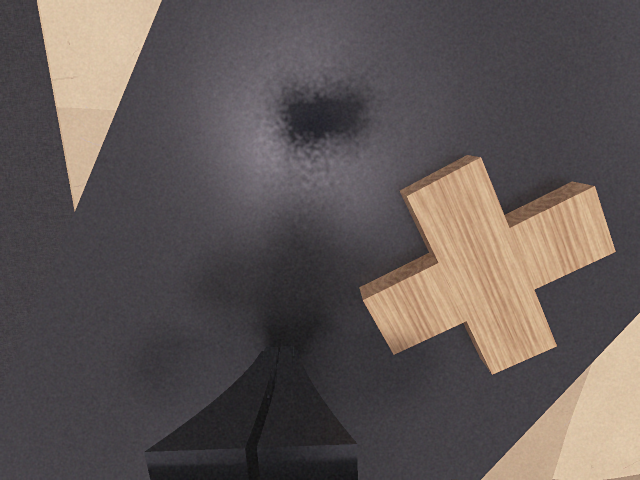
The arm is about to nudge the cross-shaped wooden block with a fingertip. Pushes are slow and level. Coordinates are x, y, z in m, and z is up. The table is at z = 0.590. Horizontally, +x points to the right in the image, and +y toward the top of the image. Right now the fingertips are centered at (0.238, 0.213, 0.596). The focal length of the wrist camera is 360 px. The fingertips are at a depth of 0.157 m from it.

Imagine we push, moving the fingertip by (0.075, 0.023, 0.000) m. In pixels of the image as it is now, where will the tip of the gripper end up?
(459, 319)

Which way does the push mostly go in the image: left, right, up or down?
right

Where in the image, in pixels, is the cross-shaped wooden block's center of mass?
(480, 270)

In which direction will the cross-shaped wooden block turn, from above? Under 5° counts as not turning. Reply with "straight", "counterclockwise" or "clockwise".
counterclockwise
